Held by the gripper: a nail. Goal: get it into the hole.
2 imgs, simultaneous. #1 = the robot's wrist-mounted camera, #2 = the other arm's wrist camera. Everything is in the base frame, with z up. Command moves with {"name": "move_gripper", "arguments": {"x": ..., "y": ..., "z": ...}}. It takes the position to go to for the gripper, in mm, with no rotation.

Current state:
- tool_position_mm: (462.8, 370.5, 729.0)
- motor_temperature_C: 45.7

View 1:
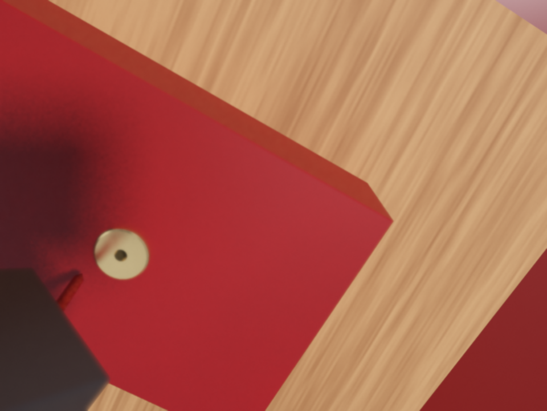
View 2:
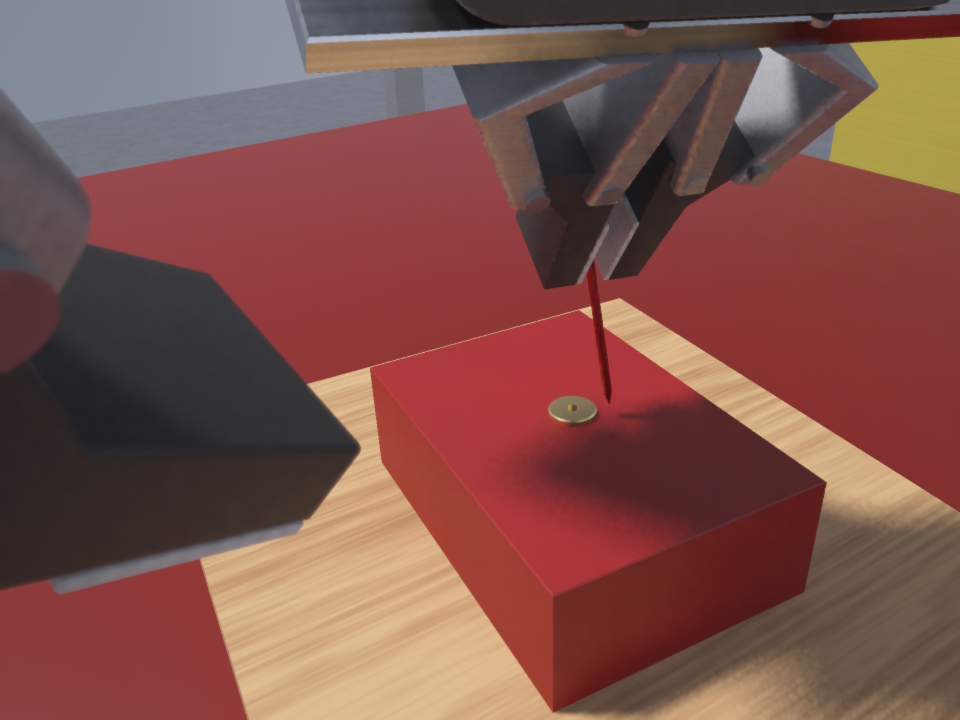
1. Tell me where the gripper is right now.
(462.8, 370.5, 729.0)
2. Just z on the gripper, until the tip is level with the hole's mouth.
{"name": "move_gripper", "arguments": {"x": 462.8, "y": 370.5, "z": 727.0}}
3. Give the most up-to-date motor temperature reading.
45.7 C
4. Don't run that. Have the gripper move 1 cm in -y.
{"name": "move_gripper", "arguments": {"x": 462.8, "y": 360.5, "z": 729.0}}
